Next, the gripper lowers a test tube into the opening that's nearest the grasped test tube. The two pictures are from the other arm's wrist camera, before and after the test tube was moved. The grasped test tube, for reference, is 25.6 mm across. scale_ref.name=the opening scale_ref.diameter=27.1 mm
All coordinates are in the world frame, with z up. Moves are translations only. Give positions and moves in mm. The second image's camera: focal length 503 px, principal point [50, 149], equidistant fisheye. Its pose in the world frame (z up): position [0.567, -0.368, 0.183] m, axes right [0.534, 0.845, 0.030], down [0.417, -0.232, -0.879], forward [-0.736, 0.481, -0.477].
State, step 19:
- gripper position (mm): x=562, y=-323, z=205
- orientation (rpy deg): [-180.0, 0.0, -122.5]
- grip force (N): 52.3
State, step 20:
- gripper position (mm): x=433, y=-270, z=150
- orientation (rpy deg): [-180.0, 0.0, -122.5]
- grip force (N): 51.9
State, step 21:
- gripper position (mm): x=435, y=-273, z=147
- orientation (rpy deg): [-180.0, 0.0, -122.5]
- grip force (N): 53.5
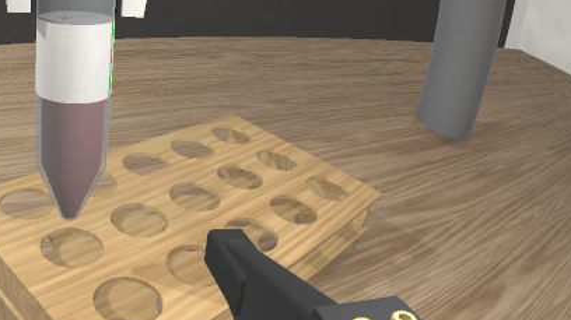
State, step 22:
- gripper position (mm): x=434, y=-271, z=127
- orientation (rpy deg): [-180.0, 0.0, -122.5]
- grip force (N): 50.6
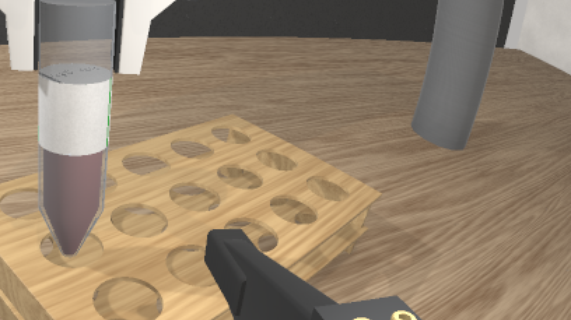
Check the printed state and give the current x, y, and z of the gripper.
x=434, y=-271, z=127

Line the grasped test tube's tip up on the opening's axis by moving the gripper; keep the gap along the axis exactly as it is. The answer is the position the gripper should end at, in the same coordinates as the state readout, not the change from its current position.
x=429, y=-266, z=127
